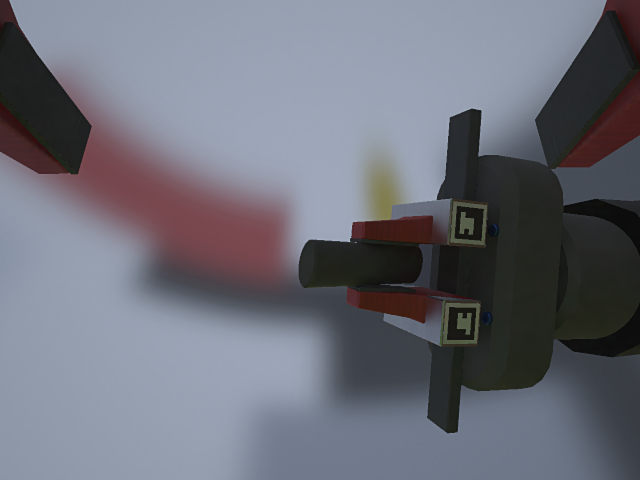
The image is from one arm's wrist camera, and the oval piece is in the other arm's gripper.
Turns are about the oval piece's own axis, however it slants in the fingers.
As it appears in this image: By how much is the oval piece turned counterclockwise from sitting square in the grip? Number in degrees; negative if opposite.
-8
